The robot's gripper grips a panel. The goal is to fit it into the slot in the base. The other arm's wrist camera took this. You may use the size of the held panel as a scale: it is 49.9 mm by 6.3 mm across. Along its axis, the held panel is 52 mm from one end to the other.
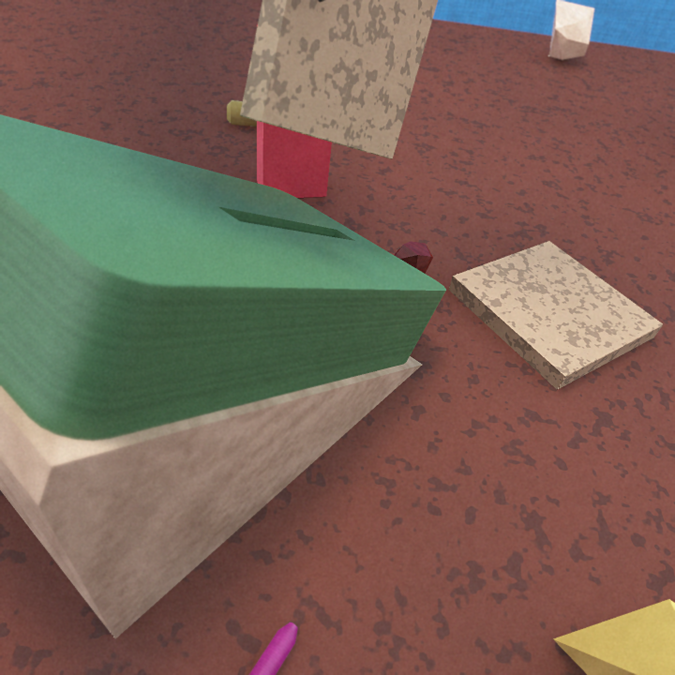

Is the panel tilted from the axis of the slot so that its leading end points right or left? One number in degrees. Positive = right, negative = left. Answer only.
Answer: 9.9
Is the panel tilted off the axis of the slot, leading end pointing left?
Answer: no
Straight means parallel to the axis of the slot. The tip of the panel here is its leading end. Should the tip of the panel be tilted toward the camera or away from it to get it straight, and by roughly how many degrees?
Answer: Away from the camera, 1.6°
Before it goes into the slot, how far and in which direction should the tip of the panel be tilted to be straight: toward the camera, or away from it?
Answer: 1.6° away from the camera
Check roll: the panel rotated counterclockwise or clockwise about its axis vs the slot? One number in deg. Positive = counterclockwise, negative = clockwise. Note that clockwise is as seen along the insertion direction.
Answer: -3.7
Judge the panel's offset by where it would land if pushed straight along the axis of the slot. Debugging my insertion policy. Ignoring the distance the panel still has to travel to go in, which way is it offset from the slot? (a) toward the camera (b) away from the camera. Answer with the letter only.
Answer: a
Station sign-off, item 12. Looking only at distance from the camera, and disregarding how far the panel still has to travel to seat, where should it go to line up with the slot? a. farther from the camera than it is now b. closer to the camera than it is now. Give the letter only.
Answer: a
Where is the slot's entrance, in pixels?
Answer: x=296, y=226
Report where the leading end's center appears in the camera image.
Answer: x=326, y=140
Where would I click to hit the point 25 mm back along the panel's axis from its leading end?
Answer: x=355, y=25
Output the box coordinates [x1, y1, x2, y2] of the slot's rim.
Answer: [217, 206, 355, 240]
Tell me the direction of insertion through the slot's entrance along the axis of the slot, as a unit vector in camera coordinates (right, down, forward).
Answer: [-0.42, 0.85, 0.32]
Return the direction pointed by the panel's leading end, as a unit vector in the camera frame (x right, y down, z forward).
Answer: [-0.26, 0.91, 0.32]
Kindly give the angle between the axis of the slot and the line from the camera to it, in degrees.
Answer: 79.7°
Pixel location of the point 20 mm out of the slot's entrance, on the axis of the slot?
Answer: x=328, y=152
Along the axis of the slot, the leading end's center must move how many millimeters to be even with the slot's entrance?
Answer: 22.5 mm
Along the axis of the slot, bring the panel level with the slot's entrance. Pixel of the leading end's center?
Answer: x=289, y=227
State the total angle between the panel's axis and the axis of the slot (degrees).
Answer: 10.0°
